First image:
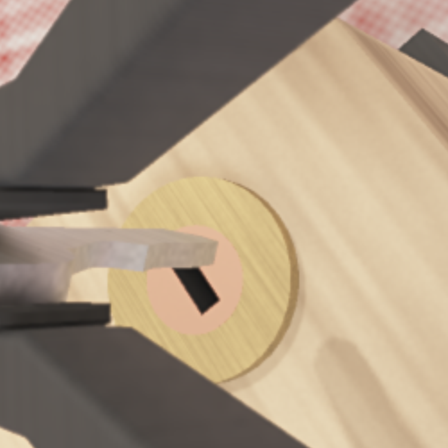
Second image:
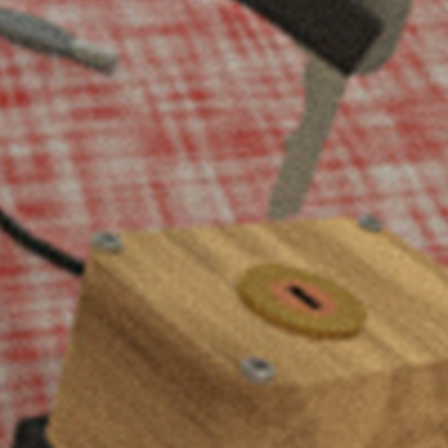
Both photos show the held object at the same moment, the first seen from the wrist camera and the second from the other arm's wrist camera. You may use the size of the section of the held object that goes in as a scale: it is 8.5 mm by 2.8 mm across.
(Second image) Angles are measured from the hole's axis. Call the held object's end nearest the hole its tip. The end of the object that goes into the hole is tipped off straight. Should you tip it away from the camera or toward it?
away
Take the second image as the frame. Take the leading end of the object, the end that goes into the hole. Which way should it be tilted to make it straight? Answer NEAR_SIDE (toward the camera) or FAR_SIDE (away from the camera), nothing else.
FAR_SIDE
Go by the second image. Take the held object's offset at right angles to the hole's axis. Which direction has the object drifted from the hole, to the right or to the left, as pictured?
It has drifted to the left.
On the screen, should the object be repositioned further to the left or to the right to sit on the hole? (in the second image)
It should be repositioned further to the right.
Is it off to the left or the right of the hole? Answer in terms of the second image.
left
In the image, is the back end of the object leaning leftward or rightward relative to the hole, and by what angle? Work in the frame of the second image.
Rightward, 2.7°
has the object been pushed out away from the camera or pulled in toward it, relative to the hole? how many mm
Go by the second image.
pulled in toward the camera, 5 mm
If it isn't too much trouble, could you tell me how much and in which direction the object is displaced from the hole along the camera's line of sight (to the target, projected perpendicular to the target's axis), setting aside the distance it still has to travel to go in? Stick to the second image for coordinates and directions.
5 mm toward the camera
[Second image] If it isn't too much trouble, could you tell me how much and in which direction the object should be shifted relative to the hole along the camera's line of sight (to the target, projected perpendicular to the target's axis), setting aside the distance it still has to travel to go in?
5 mm away from the camera
